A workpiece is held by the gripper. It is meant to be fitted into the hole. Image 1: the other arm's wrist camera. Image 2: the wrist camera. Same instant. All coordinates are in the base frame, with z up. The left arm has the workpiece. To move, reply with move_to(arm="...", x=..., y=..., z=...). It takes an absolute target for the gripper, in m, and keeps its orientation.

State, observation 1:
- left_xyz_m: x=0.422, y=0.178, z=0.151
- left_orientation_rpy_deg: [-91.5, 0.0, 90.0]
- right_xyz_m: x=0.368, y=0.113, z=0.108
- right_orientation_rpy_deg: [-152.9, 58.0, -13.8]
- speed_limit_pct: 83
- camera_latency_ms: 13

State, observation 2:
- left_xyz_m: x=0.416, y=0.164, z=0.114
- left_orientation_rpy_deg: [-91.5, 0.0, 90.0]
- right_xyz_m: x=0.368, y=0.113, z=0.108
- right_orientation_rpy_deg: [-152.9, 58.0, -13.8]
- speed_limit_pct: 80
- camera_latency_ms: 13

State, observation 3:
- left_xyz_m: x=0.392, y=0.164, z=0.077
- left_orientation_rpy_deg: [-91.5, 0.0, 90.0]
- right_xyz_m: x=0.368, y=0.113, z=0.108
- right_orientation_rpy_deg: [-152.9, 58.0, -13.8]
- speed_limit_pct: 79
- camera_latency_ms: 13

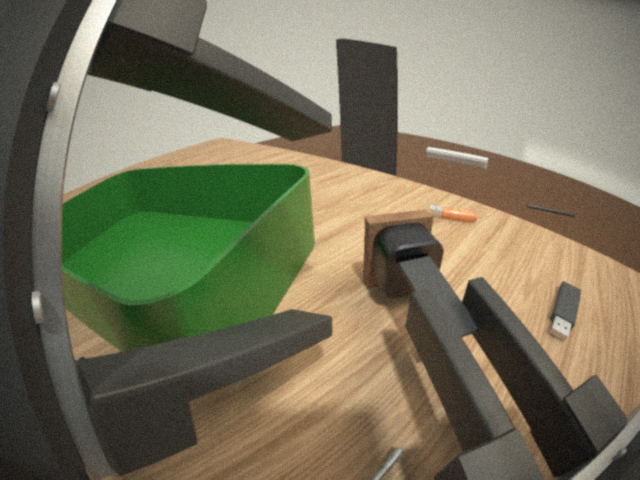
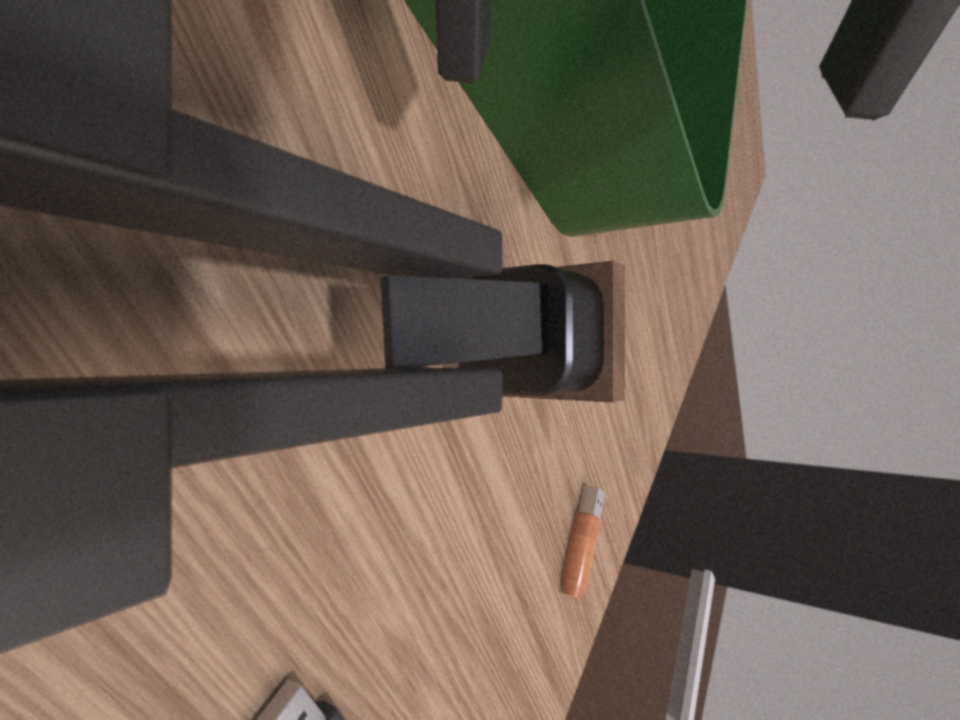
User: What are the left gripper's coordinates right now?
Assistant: x=0.392, y=0.164, z=0.077
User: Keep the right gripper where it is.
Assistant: move_to(arm="right", x=0.368, y=0.113, z=0.108)
